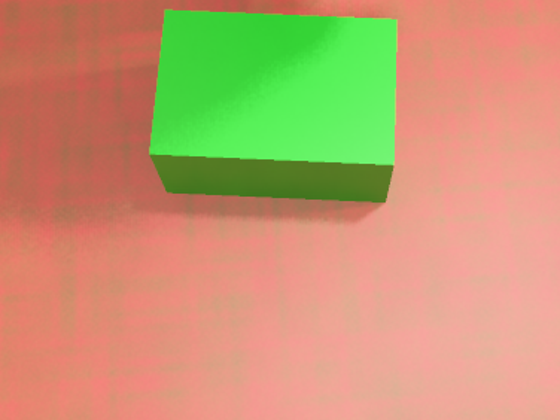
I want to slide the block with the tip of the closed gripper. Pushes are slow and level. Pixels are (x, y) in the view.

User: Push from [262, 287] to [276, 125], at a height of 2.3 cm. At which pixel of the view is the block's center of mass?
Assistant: [278, 108]

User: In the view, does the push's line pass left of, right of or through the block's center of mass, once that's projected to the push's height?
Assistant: Through it

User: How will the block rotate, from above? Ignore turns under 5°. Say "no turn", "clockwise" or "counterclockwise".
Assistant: no turn
